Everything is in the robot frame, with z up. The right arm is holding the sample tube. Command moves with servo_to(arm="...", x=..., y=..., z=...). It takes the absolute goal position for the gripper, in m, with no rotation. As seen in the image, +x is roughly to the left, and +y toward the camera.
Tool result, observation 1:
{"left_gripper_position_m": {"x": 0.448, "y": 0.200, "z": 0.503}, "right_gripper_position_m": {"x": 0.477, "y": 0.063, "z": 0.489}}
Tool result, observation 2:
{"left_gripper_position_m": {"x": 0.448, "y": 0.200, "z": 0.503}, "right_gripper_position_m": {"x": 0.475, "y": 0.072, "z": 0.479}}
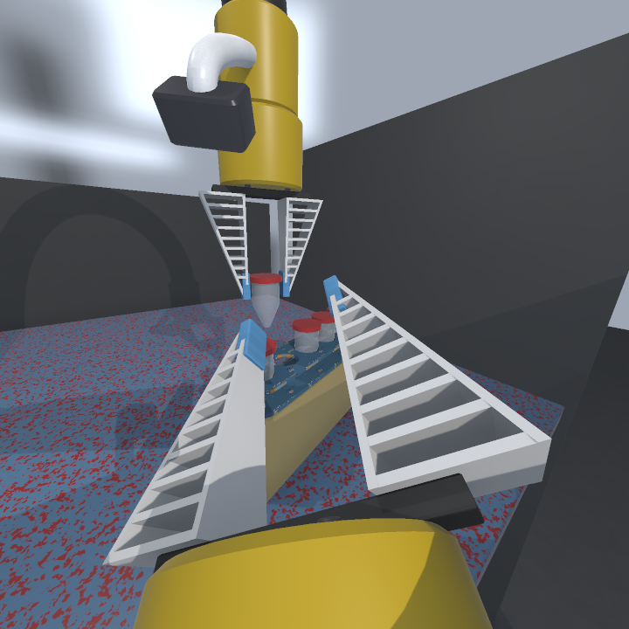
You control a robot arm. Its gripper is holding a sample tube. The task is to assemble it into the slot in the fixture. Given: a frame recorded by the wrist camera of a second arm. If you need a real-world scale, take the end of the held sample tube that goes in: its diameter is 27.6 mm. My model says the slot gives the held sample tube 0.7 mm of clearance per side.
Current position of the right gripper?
{"x": 0.475, "y": 0.072, "z": 0.479}

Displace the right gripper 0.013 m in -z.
servo_to(arm="right", x=0.475, y=0.072, z=0.466)
